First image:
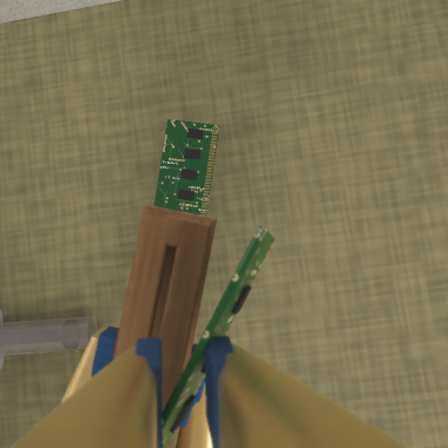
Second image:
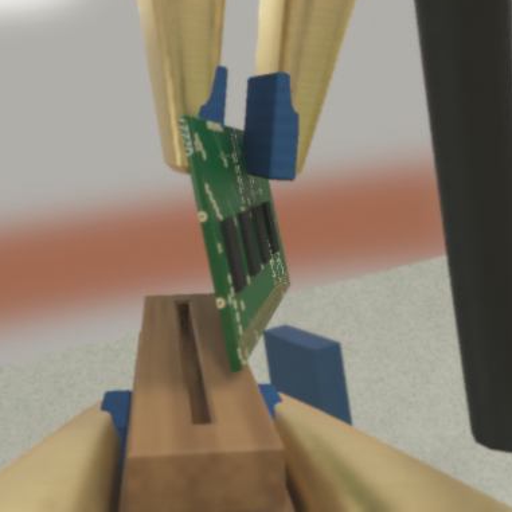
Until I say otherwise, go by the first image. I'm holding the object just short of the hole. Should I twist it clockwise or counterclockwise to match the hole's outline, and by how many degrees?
Counterclockwise, 17 degrees.
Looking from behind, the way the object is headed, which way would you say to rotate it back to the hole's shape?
Counterclockwise.
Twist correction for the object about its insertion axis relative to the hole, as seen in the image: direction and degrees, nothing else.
counterclockwise 17°
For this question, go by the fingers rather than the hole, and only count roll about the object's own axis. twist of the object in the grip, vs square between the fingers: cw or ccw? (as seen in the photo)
cw
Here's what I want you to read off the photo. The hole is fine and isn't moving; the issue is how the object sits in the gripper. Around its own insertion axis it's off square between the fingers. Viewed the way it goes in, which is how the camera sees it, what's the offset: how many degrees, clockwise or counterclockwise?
30 degrees clockwise
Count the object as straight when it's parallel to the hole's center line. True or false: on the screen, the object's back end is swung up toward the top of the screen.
True
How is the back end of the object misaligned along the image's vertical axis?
Tilted up
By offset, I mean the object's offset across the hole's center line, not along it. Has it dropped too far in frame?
No
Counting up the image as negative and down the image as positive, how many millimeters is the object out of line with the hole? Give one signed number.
-6.1 mm
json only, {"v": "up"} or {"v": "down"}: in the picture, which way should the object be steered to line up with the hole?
{"v": "down"}
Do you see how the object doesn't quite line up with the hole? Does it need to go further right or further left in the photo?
It needs to go further left.
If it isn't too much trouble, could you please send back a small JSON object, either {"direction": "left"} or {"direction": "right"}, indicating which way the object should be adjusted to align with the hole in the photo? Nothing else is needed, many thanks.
{"direction": "left"}
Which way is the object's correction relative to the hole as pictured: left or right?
Left
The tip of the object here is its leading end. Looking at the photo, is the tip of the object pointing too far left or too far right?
It's pointing too far right.
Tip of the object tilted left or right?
Right
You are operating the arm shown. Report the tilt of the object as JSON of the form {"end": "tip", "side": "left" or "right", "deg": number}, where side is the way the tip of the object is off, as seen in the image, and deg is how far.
{"end": "tip", "side": "right", "deg": 9}
